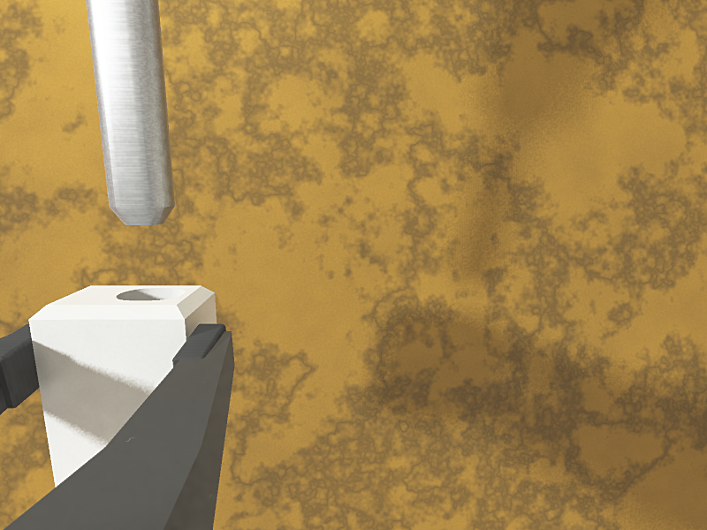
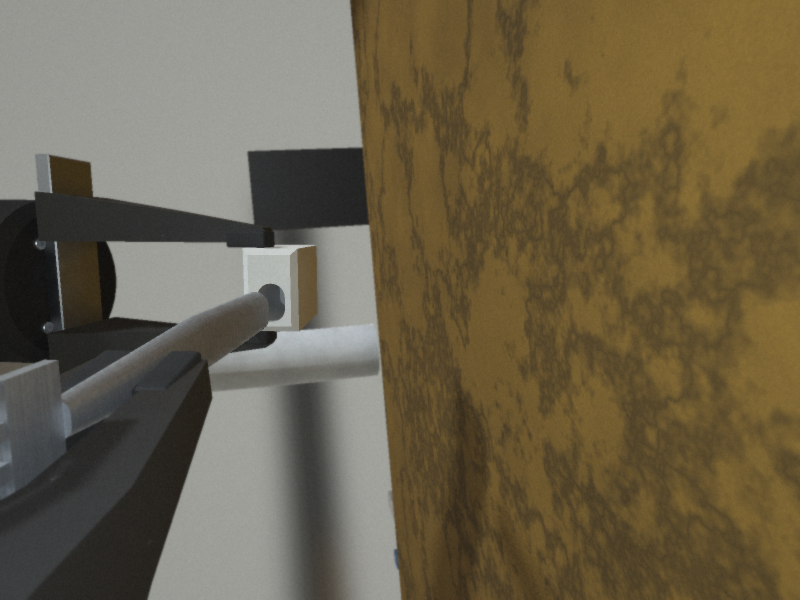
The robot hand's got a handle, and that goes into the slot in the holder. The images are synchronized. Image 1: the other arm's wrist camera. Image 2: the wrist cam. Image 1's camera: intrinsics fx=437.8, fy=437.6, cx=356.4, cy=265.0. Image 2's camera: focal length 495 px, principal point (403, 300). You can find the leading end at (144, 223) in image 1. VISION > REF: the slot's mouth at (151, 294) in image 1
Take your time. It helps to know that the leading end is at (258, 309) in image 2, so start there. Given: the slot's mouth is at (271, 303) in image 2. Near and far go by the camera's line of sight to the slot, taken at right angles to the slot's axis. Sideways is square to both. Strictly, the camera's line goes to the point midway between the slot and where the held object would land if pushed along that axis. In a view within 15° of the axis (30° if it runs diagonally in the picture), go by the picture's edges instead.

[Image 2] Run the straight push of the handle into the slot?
Yes. It's lined up and straight, so slide it straight in.
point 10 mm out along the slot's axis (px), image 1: (147, 252)
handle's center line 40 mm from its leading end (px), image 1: (125, 31)
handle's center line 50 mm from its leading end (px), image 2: (201, 341)
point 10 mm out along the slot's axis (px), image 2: (263, 306)
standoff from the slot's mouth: 16.5 mm
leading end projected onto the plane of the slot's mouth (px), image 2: (271, 303)
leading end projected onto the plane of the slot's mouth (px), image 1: (151, 294)
